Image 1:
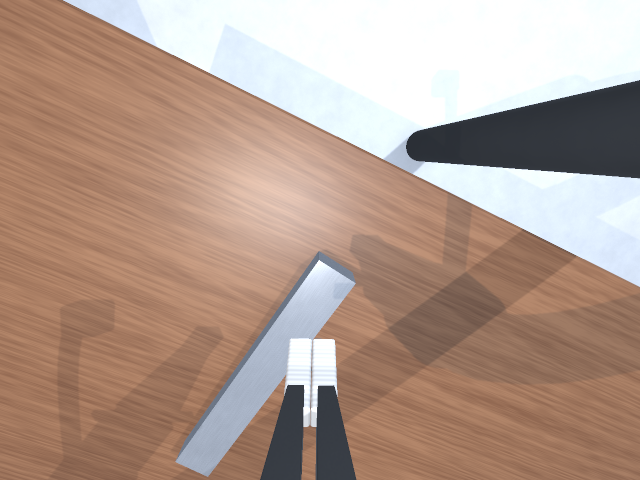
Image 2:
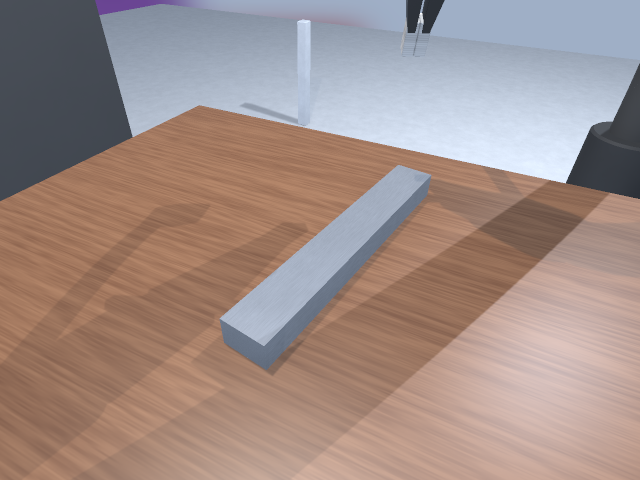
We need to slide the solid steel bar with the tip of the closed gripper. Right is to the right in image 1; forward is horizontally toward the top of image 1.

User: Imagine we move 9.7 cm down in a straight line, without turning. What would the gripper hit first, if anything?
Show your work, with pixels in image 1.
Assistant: Path of the gripper's tip: (312, 348) to (314, 269)
Height above the table: 13.4 cm to 3.8 cm
Nothing is in the way.
Answer: Nothing
